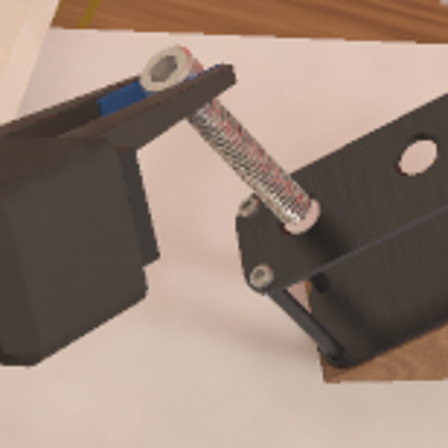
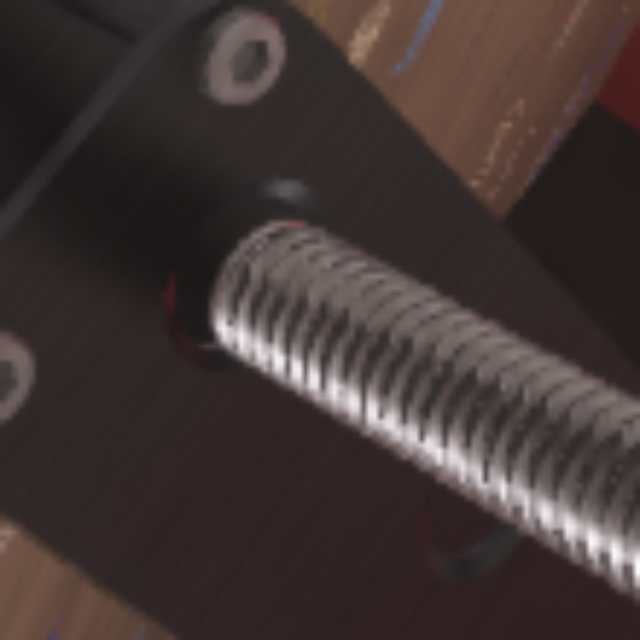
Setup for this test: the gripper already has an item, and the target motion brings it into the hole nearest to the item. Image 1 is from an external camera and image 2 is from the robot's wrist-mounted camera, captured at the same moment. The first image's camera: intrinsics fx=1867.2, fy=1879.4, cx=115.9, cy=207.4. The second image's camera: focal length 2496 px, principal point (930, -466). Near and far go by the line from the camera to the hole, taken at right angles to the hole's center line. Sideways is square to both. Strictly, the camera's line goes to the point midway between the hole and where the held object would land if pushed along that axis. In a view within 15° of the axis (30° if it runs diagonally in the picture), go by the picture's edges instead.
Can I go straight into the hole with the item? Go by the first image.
Yes. It's lined up and straight, so push it straight in.
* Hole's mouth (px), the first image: (299, 213)
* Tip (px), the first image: (296, 210)
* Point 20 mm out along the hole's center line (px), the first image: (261, 173)
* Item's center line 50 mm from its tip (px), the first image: (198, 105)
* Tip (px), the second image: (265, 284)
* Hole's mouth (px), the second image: (250, 275)
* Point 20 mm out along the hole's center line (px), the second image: (438, 383)
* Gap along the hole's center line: 1.7 mm
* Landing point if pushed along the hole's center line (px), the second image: (250, 275)
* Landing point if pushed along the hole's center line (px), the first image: (299, 213)
